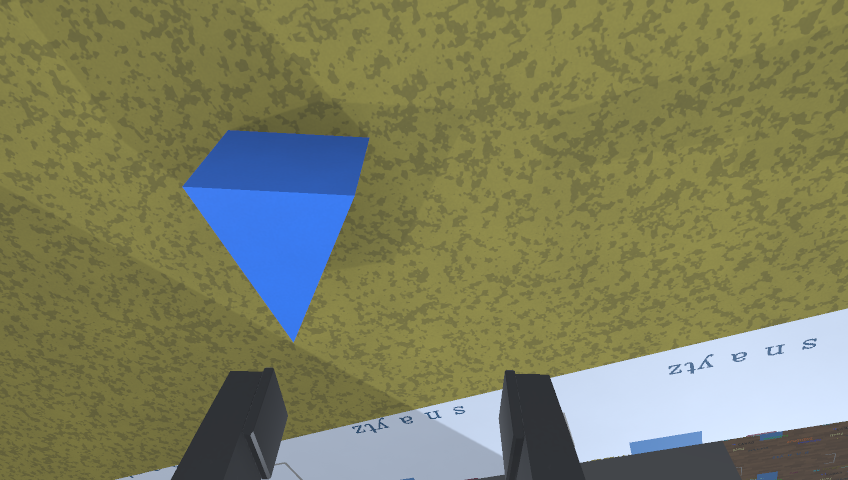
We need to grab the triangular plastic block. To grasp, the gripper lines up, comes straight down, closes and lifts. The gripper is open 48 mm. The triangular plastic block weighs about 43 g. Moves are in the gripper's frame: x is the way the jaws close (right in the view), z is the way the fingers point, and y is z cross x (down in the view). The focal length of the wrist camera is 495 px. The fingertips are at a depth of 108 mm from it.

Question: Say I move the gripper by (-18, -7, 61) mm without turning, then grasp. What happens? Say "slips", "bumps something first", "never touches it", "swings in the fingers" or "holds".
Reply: bumps something first

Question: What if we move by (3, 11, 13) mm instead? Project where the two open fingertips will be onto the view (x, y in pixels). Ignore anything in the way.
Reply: (316, 375) and (506, 377)

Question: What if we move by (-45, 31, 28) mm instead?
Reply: (179, 375) and (335, 376)
